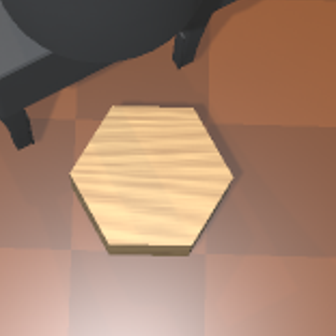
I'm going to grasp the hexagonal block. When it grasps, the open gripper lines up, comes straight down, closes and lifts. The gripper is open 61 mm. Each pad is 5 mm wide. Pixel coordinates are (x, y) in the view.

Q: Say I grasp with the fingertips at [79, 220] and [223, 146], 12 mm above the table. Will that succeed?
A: Yes
